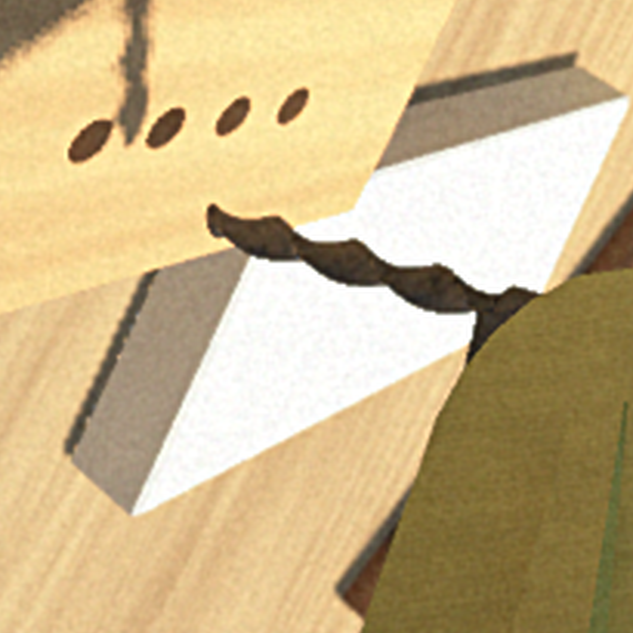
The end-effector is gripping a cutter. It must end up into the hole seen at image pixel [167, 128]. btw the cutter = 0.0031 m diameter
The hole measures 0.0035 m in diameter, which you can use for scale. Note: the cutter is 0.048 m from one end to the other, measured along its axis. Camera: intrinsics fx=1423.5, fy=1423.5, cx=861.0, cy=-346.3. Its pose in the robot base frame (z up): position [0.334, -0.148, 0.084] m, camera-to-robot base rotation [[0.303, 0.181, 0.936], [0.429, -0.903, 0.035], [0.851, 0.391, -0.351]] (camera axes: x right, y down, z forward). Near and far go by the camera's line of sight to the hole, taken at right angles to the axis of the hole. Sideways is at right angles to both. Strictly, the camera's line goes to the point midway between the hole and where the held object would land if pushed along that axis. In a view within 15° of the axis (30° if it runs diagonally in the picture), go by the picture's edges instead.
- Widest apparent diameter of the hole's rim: 52 px
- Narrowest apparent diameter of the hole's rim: 25 px

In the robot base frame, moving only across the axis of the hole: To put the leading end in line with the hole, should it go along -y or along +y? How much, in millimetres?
+y, 2 mm

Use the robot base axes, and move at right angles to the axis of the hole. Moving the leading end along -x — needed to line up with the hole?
No

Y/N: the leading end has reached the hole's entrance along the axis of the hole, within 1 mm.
No
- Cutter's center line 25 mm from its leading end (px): (484, 302)
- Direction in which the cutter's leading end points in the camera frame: [-0.90, -0.04, 0.44]
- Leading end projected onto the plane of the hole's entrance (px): (133, 158)
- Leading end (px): (215, 220)

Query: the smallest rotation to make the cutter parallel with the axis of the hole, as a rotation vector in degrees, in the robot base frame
[20, 8, 0]

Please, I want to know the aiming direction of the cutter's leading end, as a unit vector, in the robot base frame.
[0.13, -0.34, -0.93]

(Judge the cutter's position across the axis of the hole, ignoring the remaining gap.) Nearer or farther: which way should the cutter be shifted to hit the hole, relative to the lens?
Farther
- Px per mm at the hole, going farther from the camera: 7.3

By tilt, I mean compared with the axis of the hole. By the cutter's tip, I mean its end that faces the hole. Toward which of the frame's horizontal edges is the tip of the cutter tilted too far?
Toward the bottom edge

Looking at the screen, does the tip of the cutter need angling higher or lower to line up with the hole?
Higher
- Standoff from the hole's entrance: 9 mm
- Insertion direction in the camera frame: [-0.85, -0.39, 0.35]
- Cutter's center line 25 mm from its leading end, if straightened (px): (475, 420)

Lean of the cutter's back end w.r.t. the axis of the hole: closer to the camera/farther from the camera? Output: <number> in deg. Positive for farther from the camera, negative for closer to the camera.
-16.8

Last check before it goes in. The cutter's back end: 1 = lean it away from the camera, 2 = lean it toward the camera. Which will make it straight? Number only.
1

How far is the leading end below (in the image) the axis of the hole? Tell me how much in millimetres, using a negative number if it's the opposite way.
3

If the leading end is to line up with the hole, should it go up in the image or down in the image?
Up

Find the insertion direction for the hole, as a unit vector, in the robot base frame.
[0.00, 0.00, -1.00]
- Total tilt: 21.1°
